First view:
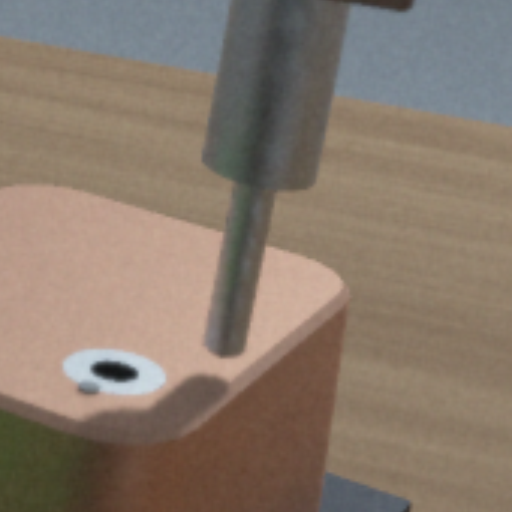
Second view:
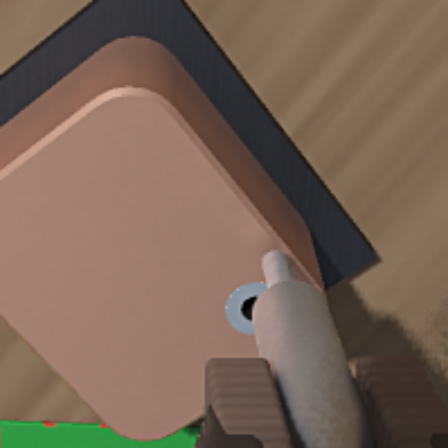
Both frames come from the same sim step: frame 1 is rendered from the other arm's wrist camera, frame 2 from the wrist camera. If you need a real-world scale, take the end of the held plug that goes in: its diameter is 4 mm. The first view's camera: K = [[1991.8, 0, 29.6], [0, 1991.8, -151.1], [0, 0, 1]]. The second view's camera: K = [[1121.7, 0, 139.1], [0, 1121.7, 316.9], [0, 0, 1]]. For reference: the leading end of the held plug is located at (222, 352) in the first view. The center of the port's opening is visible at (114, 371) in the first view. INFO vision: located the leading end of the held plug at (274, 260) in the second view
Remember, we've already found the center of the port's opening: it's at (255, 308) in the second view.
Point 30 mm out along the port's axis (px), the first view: (153, 57)
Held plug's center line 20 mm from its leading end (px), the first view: (262, 148)
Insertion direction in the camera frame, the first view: [-0.11, 0.98, 0.17]
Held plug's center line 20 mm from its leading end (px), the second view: (291, 321)
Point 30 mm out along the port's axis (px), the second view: (270, 417)
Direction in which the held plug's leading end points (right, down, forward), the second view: [-0.01, -0.46, 0.89]
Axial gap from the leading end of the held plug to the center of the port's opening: 2 mm
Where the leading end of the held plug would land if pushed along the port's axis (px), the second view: (273, 253)
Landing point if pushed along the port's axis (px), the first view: (219, 375)

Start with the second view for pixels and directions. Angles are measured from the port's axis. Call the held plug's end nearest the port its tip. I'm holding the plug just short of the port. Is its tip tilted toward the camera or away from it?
Away from the camera.

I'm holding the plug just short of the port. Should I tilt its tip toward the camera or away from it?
Toward the camera.

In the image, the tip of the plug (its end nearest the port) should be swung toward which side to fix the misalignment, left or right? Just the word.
right

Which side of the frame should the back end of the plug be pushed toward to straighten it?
Left

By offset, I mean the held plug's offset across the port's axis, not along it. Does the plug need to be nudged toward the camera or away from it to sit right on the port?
Away from it
